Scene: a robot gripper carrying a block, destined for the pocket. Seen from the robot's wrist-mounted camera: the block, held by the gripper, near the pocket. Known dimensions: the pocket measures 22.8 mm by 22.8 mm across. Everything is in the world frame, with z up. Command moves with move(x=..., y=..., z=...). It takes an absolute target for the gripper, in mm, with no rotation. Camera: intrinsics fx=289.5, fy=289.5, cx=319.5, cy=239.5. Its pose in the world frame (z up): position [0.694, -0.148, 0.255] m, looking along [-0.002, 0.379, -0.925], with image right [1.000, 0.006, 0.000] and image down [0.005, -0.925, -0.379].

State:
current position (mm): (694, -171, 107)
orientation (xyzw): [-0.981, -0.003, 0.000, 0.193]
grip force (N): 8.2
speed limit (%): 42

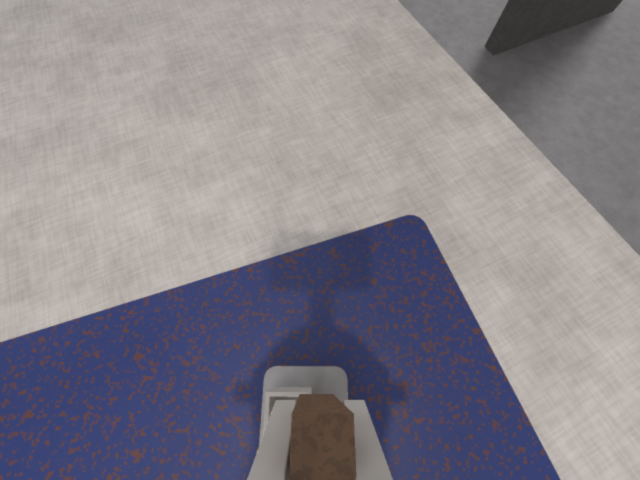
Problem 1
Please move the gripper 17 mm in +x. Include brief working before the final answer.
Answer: Now at (694, -171, 107)
Move by (17, 0, 0)
x: 694 + 17 = 711
y: -171 + 0 = -171
z: 107 + 0 = 107
Answer: move(x=711, y=-171, z=107)
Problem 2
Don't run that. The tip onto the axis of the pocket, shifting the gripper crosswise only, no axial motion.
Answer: move(x=676, y=-175, z=107)
